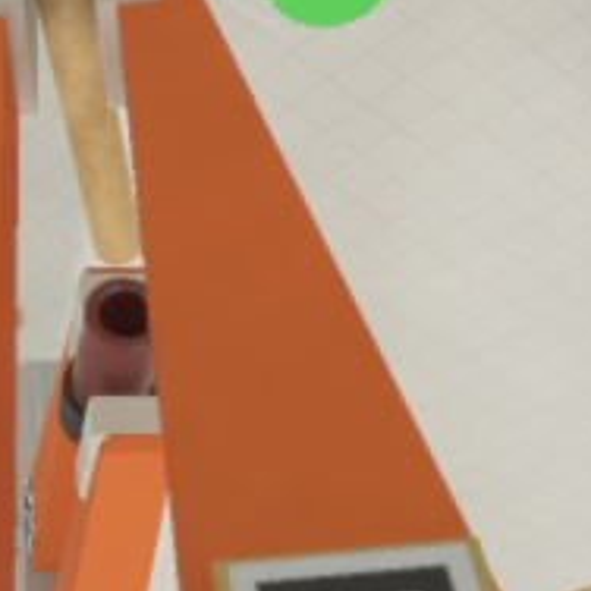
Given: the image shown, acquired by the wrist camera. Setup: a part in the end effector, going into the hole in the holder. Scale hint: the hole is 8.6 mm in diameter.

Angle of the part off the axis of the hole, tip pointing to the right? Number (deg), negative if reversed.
+12
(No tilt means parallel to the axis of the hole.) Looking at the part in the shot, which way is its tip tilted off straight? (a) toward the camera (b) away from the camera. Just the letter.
b
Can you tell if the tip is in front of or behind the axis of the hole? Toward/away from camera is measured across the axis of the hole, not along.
behind
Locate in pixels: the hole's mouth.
[126, 311]
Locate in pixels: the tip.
[118, 244]
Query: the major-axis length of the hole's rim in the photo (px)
54 px
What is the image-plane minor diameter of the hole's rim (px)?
46 px
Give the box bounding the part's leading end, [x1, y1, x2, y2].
[93, 223, 142, 265]
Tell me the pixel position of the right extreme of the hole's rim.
[152, 317]
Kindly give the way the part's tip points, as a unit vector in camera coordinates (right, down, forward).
[0.13, 0.63, 0.77]
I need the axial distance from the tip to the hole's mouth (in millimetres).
12.6 mm
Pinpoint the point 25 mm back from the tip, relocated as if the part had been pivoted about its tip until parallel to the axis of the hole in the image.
[137, 145]
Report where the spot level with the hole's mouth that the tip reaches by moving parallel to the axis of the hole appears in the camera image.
[109, 288]
